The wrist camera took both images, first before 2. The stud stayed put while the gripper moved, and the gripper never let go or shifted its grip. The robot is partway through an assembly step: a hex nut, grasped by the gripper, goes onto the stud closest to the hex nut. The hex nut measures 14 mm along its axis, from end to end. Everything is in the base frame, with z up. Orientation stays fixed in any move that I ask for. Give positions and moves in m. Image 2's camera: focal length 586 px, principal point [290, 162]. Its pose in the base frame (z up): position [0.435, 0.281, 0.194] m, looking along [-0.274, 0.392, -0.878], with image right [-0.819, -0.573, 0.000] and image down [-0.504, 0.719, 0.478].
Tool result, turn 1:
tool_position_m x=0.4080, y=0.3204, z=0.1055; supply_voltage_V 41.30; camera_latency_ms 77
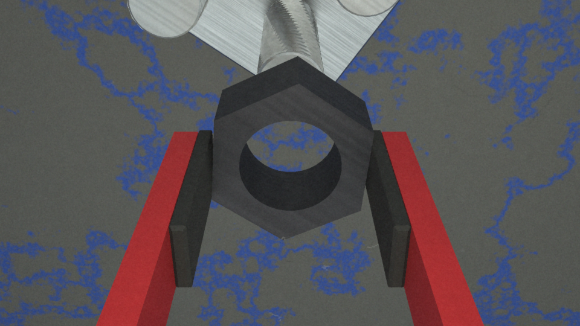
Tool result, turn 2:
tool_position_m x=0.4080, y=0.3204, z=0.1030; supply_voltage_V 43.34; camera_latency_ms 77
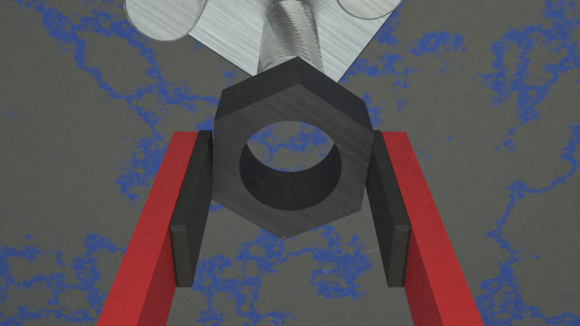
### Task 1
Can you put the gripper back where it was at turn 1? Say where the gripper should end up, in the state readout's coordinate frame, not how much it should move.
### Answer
x=0.4080, y=0.3204, z=0.1055
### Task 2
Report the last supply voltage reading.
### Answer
43.34 V
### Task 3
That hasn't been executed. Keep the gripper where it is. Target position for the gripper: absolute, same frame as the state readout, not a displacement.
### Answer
x=0.4080, y=0.3204, z=0.1030
